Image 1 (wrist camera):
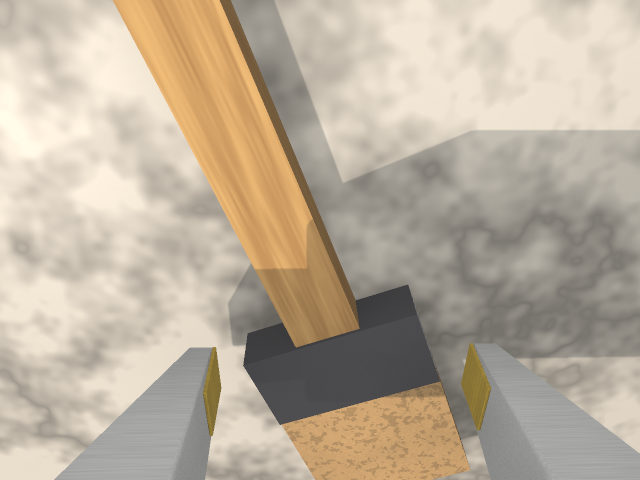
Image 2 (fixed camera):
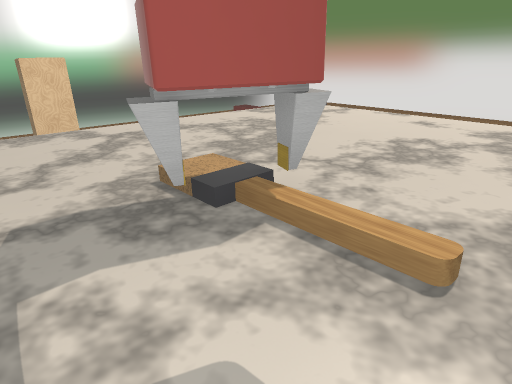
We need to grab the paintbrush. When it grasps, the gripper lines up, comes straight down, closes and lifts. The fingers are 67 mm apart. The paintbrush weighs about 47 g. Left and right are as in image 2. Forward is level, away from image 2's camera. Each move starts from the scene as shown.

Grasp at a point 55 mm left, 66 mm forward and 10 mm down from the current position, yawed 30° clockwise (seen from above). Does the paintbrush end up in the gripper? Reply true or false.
false

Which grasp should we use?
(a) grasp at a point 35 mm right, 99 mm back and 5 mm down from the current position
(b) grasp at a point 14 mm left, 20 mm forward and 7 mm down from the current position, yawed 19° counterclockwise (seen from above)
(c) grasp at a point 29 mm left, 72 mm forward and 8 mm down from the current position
(b)

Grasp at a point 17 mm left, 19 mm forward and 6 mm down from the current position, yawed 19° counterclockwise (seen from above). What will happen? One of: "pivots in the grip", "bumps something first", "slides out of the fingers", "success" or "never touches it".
success

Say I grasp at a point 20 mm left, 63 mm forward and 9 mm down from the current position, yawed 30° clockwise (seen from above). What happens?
It slips out as the fingers close.

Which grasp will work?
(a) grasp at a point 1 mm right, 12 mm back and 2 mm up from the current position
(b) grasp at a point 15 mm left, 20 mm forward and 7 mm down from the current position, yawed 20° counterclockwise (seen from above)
(b)

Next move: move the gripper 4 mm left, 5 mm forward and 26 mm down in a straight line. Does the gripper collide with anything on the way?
Yes.
